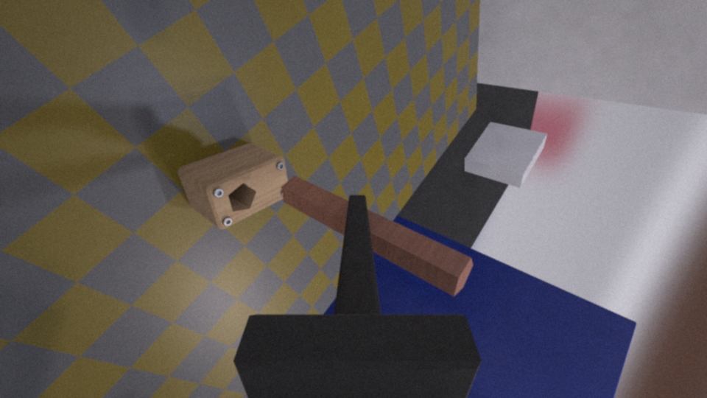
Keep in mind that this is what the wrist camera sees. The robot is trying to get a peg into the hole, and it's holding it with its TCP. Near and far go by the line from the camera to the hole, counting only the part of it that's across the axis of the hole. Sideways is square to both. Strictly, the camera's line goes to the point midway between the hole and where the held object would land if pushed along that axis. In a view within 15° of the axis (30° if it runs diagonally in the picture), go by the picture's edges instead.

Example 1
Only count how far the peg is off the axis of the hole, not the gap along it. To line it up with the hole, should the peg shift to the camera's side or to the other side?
the camera's side
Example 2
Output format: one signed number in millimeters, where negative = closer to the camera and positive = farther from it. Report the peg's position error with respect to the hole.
1.2
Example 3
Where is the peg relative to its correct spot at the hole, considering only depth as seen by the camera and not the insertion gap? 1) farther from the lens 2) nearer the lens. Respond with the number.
1
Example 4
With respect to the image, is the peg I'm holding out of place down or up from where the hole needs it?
up
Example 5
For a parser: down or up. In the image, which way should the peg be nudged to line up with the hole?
down
